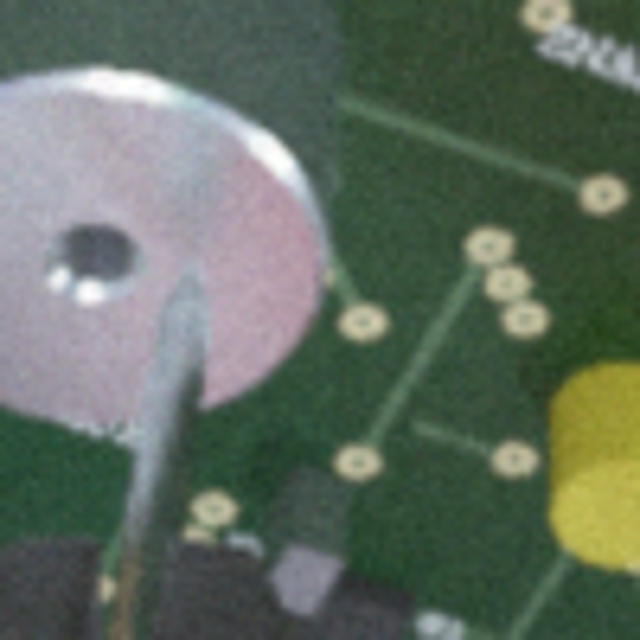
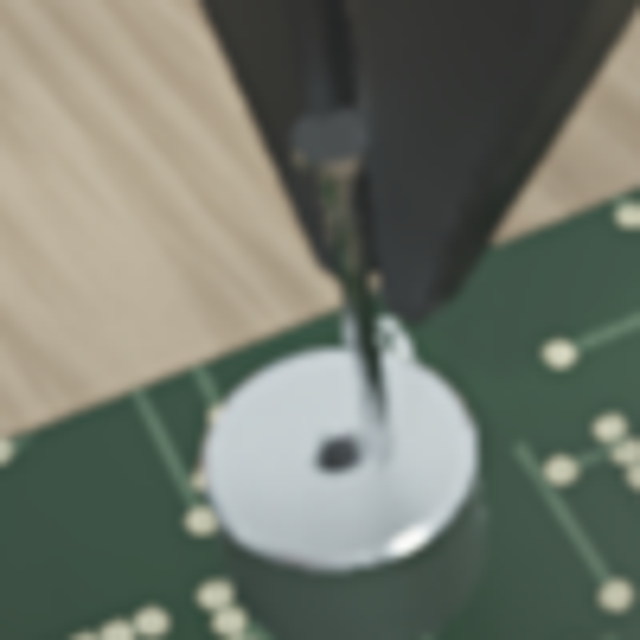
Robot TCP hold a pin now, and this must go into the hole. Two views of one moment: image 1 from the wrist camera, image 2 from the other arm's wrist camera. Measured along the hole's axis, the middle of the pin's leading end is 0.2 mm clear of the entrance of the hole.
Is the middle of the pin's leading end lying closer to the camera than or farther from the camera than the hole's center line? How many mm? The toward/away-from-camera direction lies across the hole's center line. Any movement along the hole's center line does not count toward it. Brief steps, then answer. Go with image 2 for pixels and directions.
Image 2: leading end at [385, 473], hole at [337, 451]
Image 1: leading end at [194, 258], hole at [95, 262]
Let g be the gap along the axis, d the offset away from image 2's camera, and s the offset to the right in image 2
s ≈ 2.8 mm
In image 2 it looks -1.9 mm out along the axis: 0.62 g + 0.78 d - 0.01 s = -1.9
In image 1 it looks -0.6 mm out along the axis: 0.73 g - 0.35 d - 0.59 s = -0.6
Solving: g = 0.2 mm, d = -2.6 mm
=> 2.6 mm closer
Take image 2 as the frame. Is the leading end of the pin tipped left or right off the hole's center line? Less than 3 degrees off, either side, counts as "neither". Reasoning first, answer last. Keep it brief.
Leading end at [385, 473]
20 mm back along its center line: [351, 256]
If it were straight, that would be at [353, 260]
The difference has a component of 1.2 px left
At about 17.63 px/mm, that's 1.2 / 17.63 = 0.1 mm
Its tail end leans asin(0.1 / 20) = 0° that way
=> neither
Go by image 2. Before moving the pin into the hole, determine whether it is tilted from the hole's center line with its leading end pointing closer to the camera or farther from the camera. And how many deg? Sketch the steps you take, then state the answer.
If it were straight, the pin would be seen about 38° from end-on
It's seen about 38° from end-on
Its tail end leans 38 - 38 = 0°
=> 0 degrees
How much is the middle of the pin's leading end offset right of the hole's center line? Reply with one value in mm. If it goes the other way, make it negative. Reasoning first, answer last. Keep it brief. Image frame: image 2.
Leading end at [385, 473], hole at [337, 451]
Gap along the axis ≈ 0.2 mm
Pushed straight in, it lands at [385, 475]
Its miss has a component of 44.0 px right
Scale that way ≈ 15.79 px/mm
Offset = 44.0 / 15.79 = 2.8 mm
=> 2.8
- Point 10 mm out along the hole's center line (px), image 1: [55, 495]
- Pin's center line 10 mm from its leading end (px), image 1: [160, 490]
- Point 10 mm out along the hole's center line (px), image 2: [319, 349]
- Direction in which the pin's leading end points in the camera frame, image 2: [0.06, 0.74, 0.67]
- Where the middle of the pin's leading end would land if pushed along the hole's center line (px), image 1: [195, 254]
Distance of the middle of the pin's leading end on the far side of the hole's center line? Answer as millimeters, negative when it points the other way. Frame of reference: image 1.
-1.0
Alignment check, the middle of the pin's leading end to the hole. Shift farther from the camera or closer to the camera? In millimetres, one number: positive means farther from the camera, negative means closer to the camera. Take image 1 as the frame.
1.0
